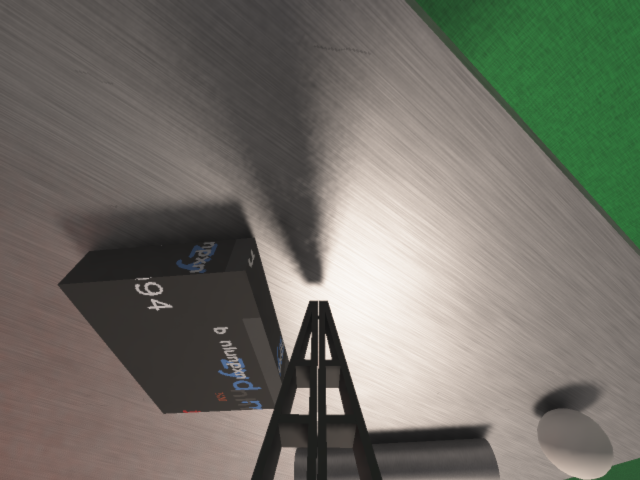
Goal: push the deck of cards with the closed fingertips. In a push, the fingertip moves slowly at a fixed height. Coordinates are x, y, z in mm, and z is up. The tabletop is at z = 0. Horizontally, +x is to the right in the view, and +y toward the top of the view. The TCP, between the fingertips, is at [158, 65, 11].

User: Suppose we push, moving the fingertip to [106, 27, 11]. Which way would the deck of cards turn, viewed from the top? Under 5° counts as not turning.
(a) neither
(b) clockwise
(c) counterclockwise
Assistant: b

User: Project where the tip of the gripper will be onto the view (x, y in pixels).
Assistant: [214, 359]

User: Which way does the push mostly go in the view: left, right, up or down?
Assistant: left

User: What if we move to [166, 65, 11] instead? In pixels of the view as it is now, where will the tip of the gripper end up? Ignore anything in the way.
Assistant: [337, 308]
